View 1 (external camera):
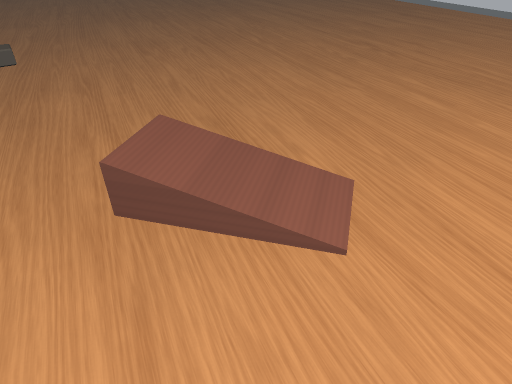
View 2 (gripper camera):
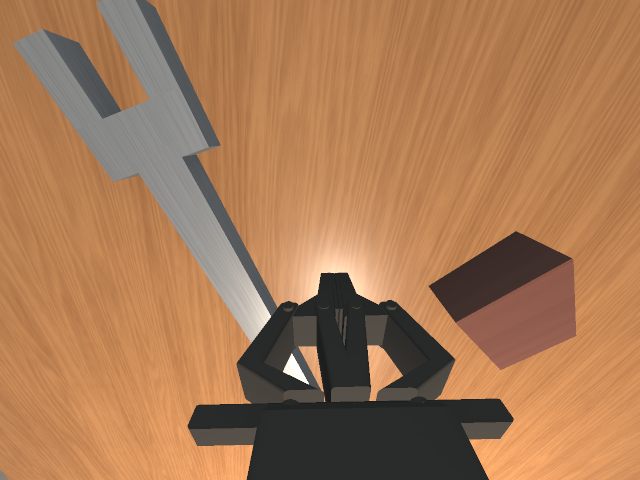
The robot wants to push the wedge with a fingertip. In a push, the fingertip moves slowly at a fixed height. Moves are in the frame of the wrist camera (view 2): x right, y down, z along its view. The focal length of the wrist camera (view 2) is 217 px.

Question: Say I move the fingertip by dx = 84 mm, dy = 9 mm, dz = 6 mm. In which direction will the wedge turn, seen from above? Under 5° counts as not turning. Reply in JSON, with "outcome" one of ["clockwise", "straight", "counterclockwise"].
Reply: {"outcome": "straight"}
